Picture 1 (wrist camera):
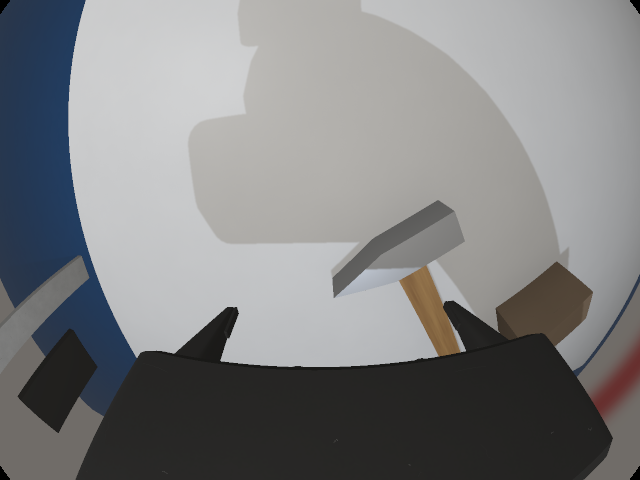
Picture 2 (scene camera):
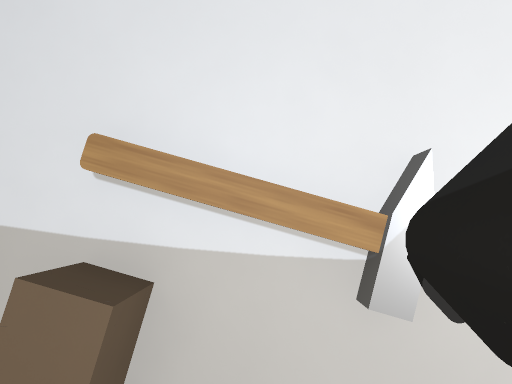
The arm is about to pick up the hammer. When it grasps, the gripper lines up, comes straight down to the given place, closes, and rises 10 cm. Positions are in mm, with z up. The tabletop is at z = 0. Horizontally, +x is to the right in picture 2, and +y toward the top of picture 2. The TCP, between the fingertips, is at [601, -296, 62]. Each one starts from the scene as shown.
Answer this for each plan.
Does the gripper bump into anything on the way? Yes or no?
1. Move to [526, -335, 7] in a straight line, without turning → Yes
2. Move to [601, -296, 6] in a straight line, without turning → Yes
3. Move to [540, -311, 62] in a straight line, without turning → No
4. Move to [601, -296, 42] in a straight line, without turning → No
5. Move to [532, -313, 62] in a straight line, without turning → No
